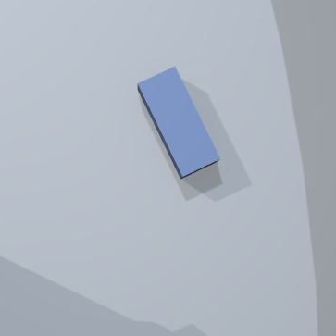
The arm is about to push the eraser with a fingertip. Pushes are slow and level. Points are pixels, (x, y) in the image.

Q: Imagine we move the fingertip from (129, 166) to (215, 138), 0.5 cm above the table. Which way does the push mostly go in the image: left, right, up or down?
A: right

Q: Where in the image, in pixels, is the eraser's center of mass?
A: (177, 123)

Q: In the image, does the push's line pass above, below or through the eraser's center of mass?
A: Below it

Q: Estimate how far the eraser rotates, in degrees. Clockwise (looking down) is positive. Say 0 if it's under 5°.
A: -54
